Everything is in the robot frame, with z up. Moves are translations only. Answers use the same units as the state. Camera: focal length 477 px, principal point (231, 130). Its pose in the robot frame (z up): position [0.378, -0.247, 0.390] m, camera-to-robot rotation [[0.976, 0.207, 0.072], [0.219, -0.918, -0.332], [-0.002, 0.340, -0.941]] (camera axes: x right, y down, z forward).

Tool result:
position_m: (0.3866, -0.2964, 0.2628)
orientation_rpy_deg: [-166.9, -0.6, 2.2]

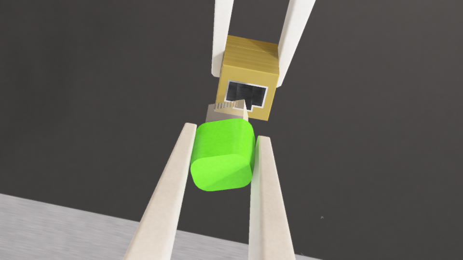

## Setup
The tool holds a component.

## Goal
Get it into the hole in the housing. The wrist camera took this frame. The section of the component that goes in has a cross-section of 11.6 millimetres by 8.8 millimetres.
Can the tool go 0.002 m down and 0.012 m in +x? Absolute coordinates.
(0.3986, -0.2964, 0.2608)
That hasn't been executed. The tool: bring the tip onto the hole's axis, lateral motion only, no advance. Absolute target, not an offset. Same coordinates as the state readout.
(0.3914, -0.2936, 0.2635)
